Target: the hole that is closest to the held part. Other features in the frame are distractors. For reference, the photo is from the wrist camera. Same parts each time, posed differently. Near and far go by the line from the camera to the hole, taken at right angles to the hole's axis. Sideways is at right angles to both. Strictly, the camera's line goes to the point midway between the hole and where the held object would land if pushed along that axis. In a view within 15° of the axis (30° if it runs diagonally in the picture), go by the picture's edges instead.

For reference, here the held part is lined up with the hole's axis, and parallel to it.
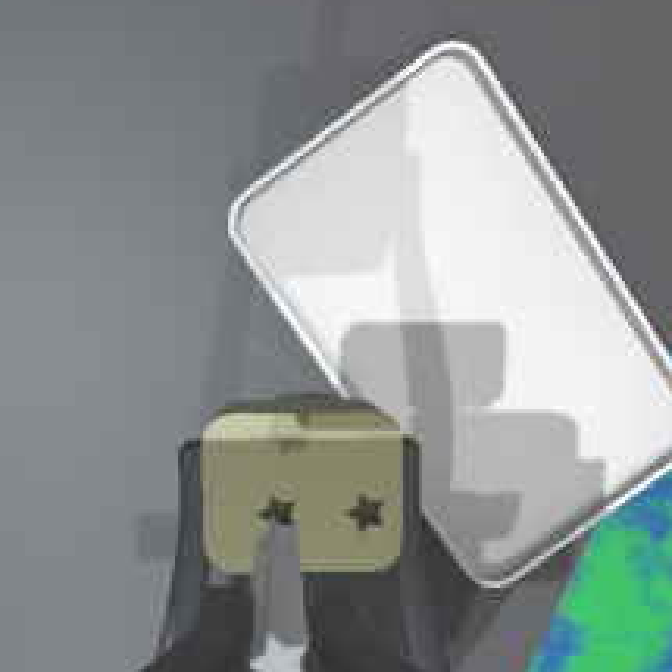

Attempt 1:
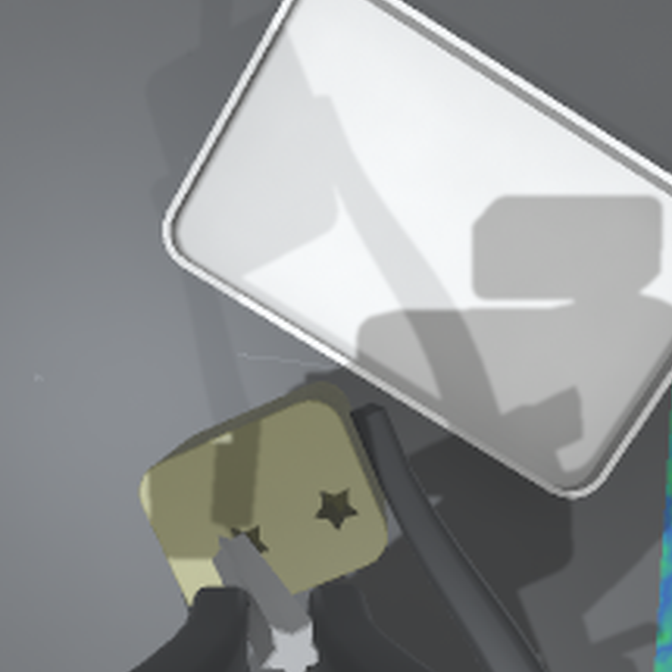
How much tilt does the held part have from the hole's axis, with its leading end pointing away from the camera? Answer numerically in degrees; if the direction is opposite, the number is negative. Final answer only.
11
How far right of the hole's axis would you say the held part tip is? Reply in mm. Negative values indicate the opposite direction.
-2.0
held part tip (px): (232, 551)
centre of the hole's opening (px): (246, 544)
